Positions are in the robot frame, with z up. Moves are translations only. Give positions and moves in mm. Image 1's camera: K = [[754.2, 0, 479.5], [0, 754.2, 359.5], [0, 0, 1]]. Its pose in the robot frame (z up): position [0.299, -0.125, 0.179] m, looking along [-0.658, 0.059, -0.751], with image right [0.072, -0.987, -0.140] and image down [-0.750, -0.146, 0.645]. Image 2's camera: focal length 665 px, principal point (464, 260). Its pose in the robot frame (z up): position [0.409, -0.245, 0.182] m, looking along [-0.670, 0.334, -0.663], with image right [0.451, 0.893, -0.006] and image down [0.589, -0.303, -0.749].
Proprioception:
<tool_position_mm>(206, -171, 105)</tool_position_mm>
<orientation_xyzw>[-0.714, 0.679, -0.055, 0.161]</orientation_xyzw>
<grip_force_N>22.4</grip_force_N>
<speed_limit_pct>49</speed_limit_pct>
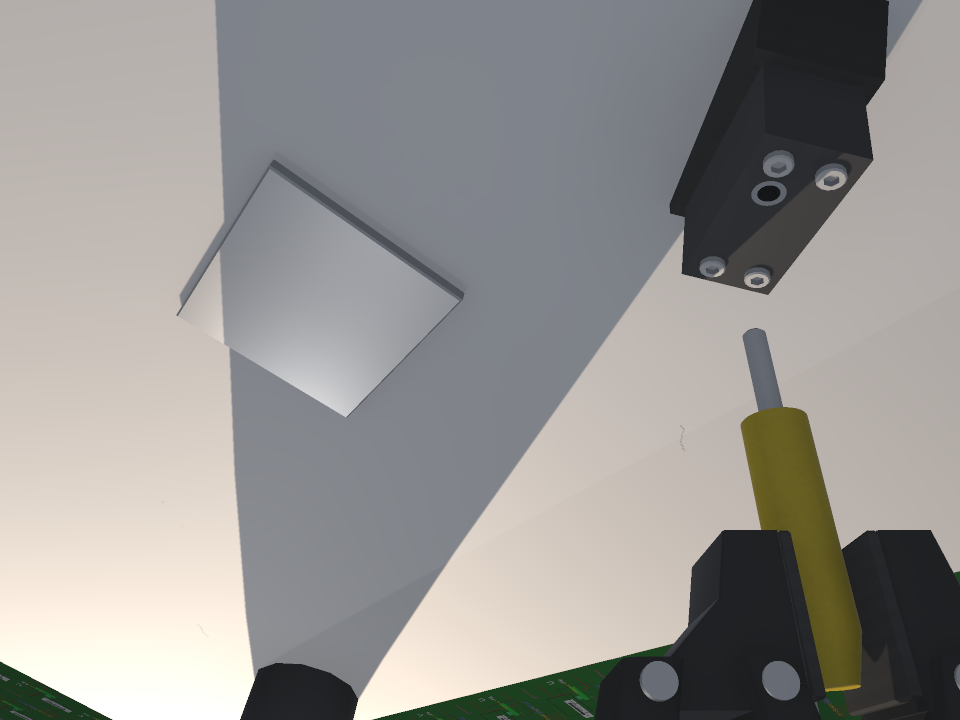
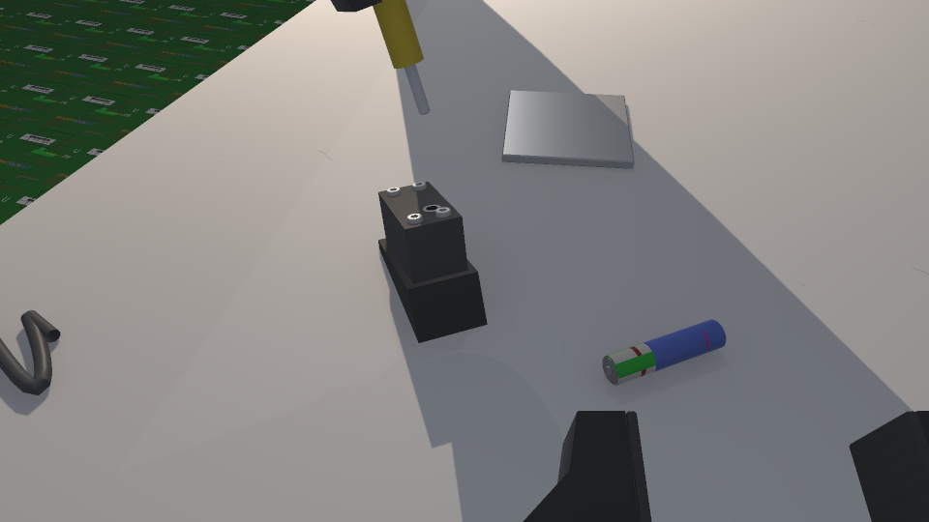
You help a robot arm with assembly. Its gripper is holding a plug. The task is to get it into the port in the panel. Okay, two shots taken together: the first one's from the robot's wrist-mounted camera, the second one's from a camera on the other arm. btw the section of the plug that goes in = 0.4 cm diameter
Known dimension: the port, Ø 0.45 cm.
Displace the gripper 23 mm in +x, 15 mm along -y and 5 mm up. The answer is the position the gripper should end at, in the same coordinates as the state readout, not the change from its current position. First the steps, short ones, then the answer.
Now at (206, -171, 105)
Move by (23, -15, 5)
x: 206 + 23 = 229
y: -171 - 15 = -186
z: 105 + 5 = 110
Answer: (229, -186, 110)

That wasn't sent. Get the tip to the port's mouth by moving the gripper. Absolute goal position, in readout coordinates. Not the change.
(217, -175, 72)
